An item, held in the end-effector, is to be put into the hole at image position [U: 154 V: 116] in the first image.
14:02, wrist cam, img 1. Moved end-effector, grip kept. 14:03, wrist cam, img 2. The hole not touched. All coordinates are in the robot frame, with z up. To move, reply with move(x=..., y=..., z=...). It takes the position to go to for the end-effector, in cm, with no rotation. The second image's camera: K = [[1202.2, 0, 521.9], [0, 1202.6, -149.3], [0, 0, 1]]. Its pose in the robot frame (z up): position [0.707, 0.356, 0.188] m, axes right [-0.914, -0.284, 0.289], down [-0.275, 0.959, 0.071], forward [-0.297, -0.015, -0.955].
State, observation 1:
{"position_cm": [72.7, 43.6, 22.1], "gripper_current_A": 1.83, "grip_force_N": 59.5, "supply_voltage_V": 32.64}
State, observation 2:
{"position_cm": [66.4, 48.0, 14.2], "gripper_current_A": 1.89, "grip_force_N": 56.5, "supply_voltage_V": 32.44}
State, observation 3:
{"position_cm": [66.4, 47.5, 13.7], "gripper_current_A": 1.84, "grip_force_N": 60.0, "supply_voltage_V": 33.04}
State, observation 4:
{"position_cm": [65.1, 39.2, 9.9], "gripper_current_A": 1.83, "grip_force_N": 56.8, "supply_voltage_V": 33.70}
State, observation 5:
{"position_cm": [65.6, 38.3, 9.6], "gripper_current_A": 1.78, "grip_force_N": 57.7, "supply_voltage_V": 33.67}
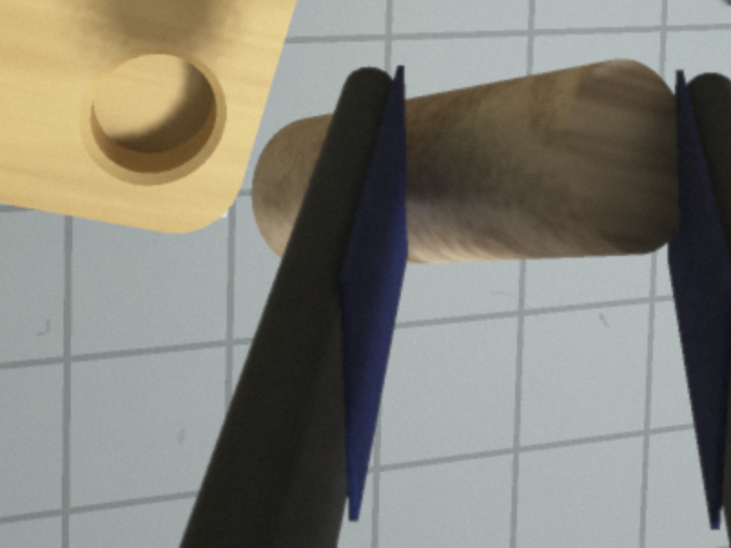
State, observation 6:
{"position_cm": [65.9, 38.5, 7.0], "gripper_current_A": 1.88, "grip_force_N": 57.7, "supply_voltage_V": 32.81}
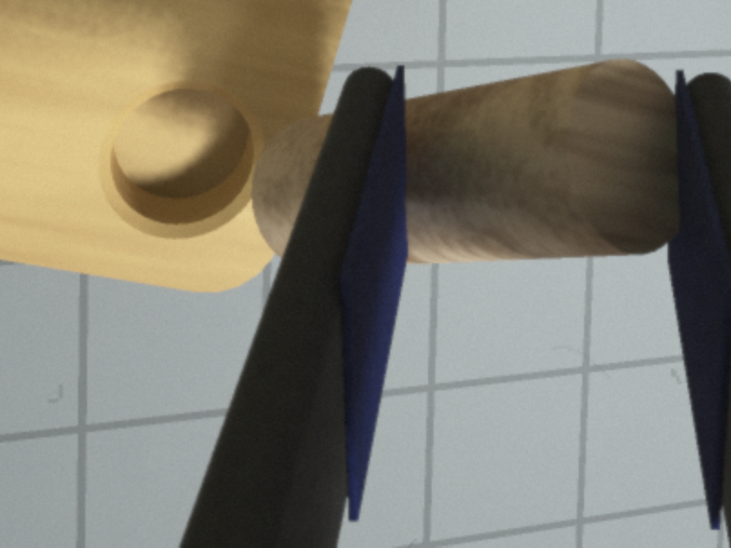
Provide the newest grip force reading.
57.7 N
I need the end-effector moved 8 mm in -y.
move(x=65.9, y=37.7, z=7.0)
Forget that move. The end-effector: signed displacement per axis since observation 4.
[0.8, -0.7, -2.9]
